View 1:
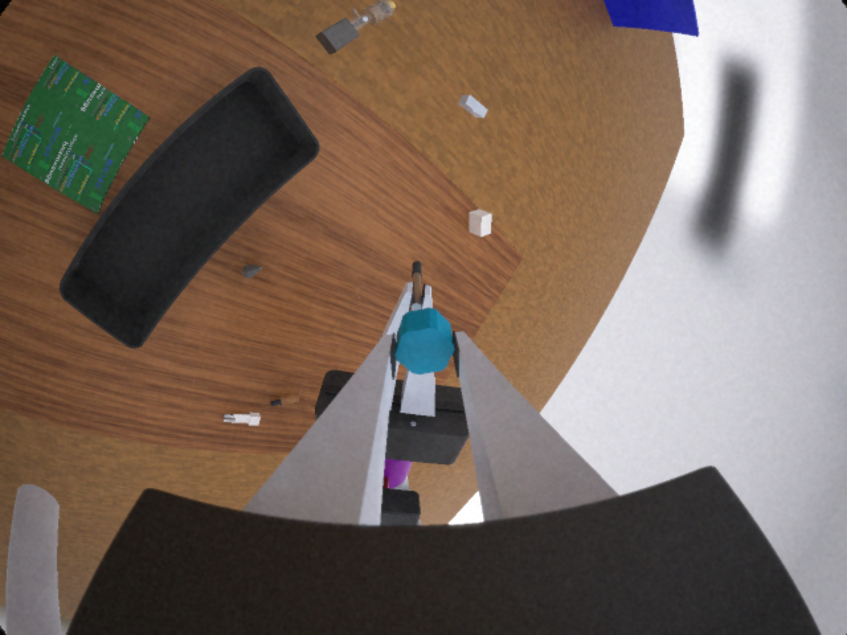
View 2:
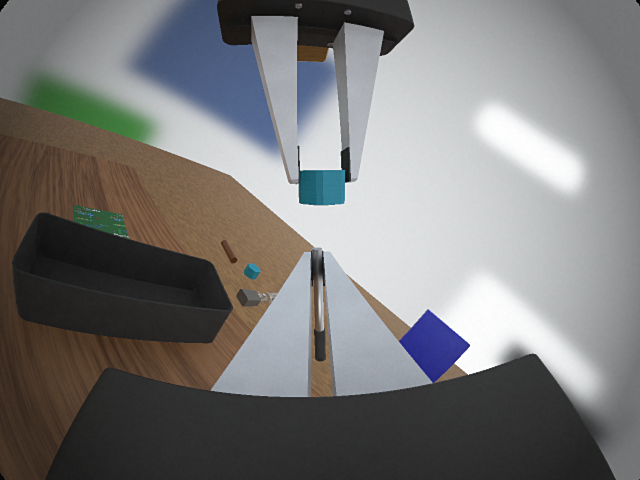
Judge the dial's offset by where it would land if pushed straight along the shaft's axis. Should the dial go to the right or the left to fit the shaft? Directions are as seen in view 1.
It should go to the left.
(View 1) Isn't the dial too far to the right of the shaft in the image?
Yes
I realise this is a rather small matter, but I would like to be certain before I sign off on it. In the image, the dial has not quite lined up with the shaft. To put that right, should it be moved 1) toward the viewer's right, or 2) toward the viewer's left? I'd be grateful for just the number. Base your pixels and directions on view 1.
2
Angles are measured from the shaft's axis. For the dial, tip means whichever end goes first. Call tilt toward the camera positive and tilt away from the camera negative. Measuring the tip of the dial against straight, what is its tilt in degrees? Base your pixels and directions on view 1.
+4°
